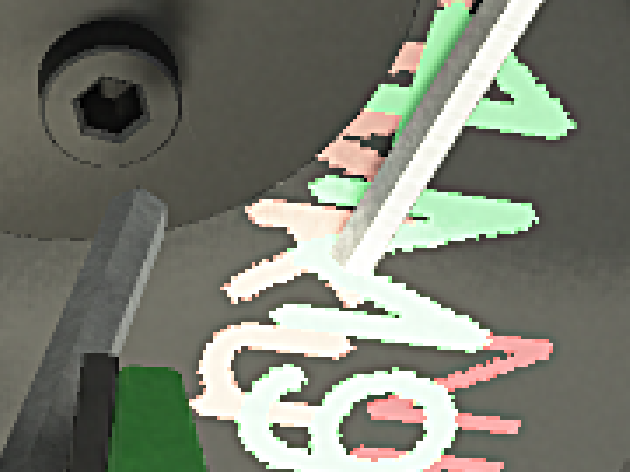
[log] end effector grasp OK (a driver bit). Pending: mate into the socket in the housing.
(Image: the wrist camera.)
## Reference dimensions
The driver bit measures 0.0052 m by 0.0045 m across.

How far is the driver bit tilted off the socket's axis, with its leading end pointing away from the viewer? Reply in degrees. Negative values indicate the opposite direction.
+11.4
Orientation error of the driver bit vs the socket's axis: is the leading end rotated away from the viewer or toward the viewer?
Away
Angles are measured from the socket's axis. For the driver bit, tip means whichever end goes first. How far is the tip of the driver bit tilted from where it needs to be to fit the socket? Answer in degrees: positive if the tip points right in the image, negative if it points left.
+12.8°
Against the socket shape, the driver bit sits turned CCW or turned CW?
CW
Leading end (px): (139,213)
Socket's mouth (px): (111,110)
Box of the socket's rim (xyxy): [80, 83, 143, 137]
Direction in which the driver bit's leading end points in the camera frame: [0.13, -0.53, 0.84]
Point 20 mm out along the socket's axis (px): (126,249)
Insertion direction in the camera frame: [-0.11, -0.68, 0.73]
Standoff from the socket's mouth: 15.7 mm
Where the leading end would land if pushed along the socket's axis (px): (127,107)
